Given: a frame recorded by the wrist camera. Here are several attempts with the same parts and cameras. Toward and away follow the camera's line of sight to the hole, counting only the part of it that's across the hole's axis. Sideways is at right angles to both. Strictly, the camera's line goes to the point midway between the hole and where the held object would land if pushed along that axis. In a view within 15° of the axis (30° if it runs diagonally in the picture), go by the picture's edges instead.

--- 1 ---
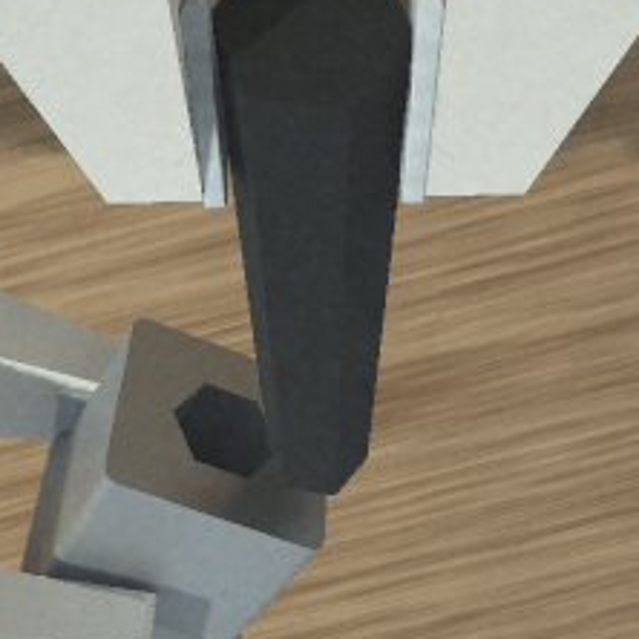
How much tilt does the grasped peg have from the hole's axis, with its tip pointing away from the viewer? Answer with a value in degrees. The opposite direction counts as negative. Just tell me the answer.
32
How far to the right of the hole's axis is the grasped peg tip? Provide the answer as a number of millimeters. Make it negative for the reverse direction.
9.6
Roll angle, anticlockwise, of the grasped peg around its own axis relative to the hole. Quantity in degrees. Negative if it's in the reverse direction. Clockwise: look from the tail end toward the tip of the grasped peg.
-1
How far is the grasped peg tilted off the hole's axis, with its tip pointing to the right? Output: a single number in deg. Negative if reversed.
12
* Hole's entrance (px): (226, 430)

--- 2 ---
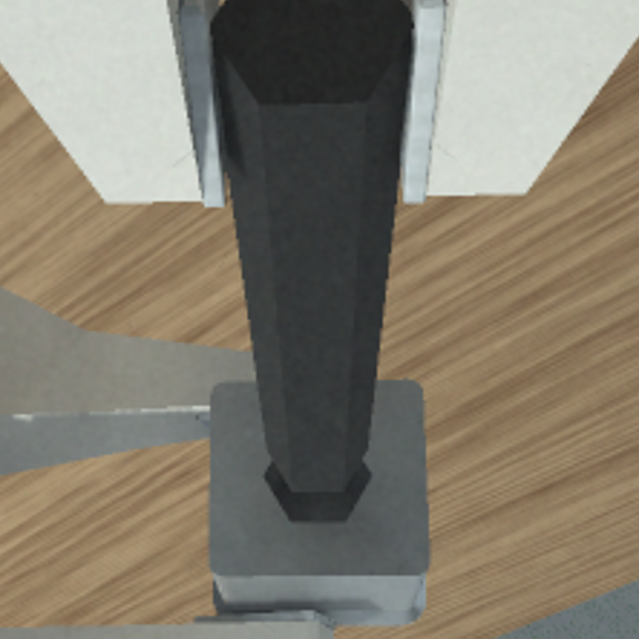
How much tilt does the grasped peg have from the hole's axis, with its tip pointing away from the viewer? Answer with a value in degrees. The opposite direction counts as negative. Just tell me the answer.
0
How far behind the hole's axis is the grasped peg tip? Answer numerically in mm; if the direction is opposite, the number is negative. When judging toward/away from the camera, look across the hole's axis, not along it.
0.0
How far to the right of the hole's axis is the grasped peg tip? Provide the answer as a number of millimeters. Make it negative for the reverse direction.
0.0
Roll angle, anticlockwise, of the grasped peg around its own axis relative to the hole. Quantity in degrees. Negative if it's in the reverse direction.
0
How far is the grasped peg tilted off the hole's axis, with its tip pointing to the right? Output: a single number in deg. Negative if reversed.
0
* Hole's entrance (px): (317, 475)

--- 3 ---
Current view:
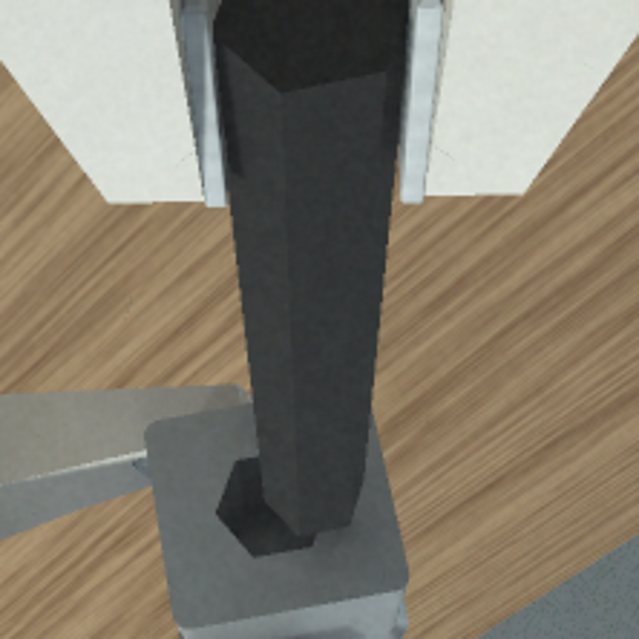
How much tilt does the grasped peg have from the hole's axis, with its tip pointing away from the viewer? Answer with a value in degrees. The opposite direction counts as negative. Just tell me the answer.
-2
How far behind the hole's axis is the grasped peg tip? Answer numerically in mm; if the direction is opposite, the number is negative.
1.1
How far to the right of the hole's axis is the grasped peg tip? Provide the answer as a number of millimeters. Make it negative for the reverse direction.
4.7
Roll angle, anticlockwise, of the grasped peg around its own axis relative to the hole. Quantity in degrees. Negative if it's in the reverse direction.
2
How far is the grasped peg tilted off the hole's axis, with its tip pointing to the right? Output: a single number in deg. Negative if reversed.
0
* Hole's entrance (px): (273, 503)

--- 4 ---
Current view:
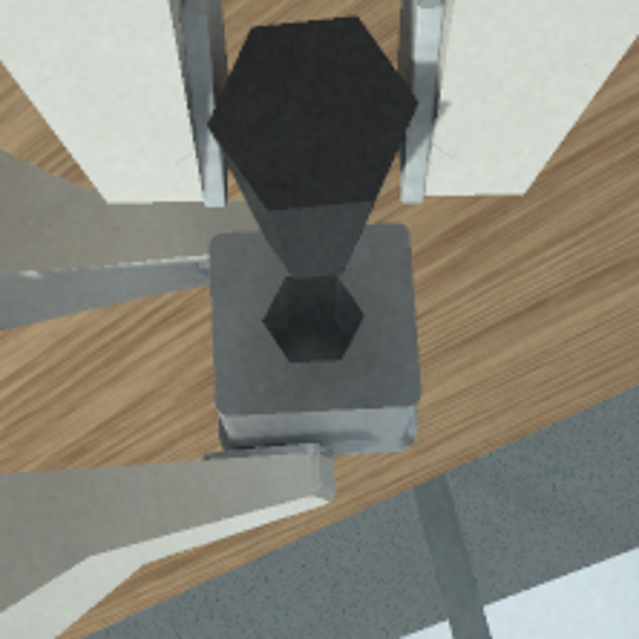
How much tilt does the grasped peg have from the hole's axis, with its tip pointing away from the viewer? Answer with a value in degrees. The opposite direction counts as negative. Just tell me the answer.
14
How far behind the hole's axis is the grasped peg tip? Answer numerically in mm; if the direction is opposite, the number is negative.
5.3
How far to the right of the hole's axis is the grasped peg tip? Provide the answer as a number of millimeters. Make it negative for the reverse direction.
0.3
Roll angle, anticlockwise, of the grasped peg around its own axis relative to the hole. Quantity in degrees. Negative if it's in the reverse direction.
2
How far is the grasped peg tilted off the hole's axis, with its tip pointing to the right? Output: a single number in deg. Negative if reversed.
0
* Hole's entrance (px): (313, 318)

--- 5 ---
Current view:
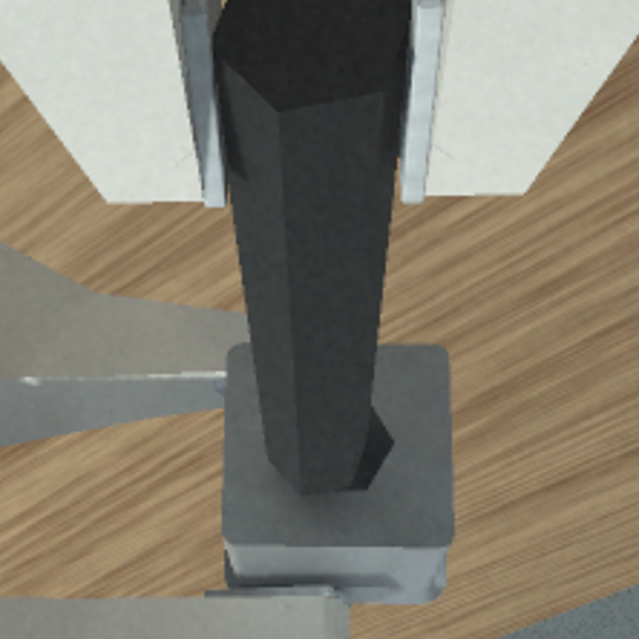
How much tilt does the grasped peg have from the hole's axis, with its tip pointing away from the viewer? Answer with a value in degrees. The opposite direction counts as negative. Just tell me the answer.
0
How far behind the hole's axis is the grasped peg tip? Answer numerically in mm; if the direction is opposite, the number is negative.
-1.8
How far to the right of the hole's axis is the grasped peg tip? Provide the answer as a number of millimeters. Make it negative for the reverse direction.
-2.3
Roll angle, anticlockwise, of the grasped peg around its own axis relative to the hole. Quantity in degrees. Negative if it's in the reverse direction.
12
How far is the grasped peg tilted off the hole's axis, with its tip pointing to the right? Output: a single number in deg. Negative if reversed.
0
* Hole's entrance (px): (337, 442)

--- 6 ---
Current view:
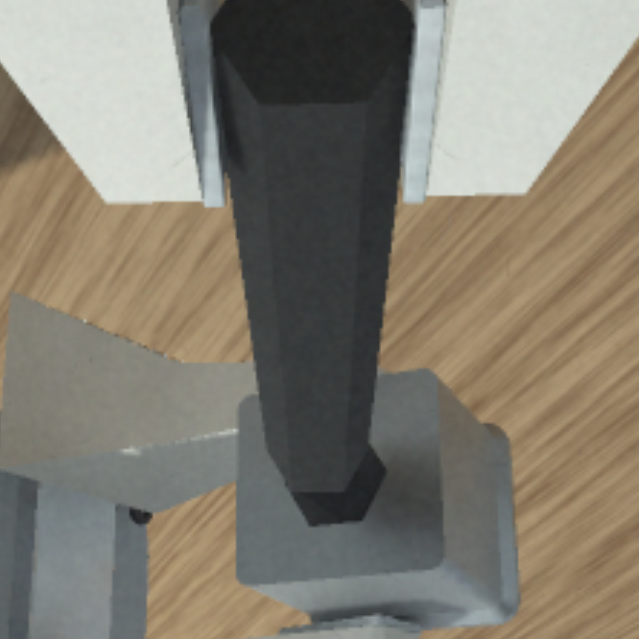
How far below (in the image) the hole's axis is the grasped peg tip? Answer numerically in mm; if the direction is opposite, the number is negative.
-0.3
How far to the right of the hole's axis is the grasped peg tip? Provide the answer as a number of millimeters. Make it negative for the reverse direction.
1.8
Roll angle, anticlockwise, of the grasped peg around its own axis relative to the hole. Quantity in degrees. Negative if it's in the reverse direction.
0
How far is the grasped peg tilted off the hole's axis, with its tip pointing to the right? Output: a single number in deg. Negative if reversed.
-22
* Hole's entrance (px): (335, 477)

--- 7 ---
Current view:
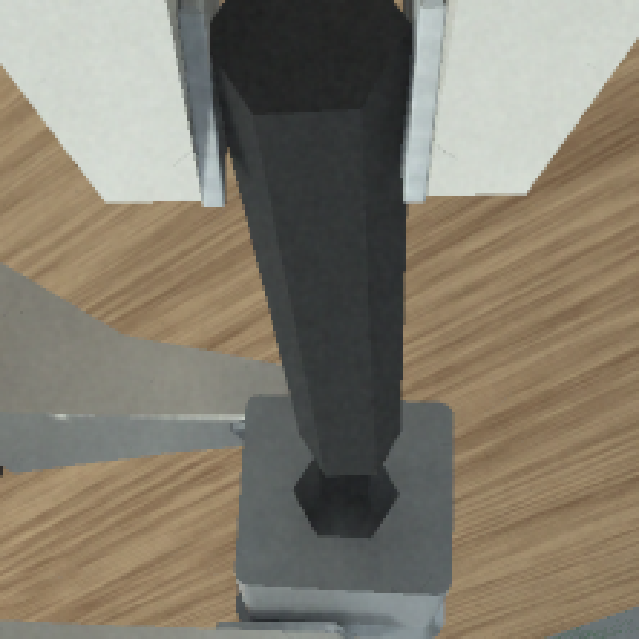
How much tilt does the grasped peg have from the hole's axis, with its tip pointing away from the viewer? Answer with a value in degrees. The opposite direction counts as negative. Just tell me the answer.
2
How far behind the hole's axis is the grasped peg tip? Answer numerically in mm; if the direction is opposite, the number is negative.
2.9
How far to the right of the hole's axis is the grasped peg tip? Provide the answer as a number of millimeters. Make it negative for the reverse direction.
0.0
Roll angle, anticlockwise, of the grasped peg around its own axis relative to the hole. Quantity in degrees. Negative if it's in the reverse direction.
3
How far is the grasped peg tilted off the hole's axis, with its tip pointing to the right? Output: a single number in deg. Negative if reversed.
3
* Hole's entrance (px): (345, 492)

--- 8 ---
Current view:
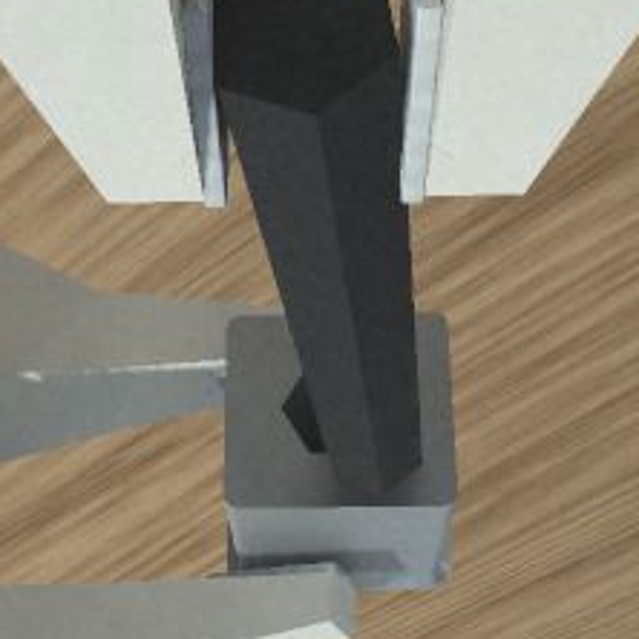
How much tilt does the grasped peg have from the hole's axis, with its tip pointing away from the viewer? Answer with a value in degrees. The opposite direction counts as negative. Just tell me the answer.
6
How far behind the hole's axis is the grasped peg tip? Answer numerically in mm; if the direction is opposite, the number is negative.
-5.5
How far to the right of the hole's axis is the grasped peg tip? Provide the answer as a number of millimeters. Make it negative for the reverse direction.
4.3
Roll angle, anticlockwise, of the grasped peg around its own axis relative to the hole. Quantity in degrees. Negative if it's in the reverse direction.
-22
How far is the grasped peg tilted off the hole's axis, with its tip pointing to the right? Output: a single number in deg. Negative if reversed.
4
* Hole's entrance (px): (338, 407)
